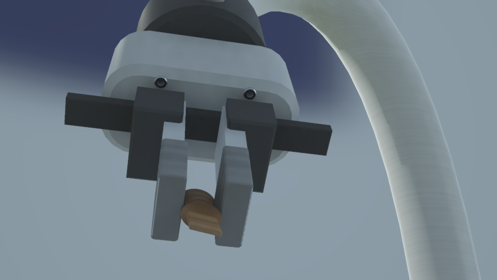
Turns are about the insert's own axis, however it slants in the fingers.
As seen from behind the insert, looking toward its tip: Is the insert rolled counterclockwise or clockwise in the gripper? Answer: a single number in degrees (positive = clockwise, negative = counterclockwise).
-7.8
